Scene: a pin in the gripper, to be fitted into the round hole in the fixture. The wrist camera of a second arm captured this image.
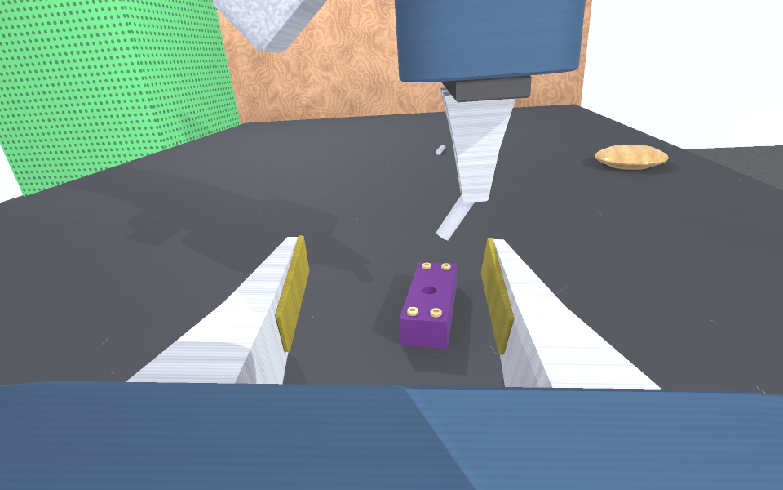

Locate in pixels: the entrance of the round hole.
[429, 290]

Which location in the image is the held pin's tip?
[442, 235]

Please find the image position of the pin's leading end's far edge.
[441, 233]

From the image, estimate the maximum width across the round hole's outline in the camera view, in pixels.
14

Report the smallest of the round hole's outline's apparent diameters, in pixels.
7

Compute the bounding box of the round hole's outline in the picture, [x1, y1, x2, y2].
[422, 286, 436, 294]

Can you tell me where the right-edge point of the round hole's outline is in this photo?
[436, 290]

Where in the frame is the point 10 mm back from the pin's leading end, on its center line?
[454, 217]

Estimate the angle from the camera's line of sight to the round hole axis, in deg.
60

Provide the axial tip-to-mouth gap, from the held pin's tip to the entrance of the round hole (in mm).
26.2

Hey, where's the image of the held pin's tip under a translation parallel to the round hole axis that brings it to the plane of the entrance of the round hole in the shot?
[443, 287]

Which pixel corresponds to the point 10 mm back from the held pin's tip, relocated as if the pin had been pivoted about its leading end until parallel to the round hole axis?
[441, 214]

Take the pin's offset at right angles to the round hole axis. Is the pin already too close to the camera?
No

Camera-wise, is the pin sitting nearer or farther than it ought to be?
farther

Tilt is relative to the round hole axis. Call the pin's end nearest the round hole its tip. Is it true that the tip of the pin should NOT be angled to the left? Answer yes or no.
yes

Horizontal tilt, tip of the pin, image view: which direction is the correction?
Right

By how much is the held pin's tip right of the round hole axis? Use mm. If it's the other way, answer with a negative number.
6.7

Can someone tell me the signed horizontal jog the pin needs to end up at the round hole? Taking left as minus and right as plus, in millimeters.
-6.7 mm
